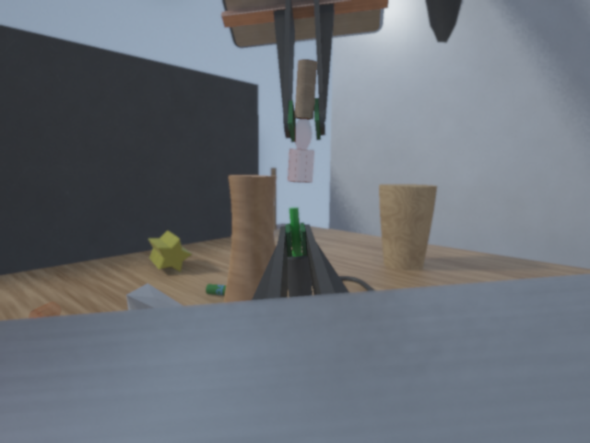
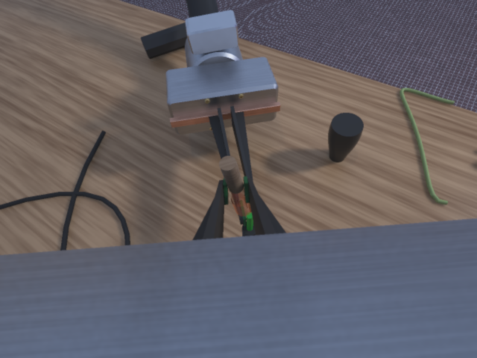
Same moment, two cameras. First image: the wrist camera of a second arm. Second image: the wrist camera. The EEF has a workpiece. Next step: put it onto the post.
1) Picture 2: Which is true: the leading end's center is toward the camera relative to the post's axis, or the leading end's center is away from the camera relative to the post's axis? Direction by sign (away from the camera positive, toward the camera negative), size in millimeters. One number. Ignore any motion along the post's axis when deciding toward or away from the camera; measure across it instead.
0
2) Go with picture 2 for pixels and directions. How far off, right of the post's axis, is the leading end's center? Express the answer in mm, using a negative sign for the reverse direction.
-4
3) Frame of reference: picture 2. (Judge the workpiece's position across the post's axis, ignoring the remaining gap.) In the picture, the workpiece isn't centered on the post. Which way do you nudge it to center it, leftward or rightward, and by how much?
Rightward, 4 mm
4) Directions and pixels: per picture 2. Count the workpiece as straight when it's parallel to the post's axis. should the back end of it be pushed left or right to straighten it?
right
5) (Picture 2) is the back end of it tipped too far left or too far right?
left
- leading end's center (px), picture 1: x=299, y=181
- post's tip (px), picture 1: x=293, y=207
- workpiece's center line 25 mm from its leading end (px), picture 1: x=303, y=131
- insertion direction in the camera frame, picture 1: [0.08, 0.98, 0.16]
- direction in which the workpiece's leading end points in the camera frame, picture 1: [-0.06, 0.98, 0.18]
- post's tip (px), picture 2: x=249, y=215
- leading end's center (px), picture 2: x=243, y=208
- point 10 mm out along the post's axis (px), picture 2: x=249, y=209
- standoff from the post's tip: 13 mm
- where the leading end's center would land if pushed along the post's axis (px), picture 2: x=244, y=215
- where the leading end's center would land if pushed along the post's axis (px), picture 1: x=301, y=207
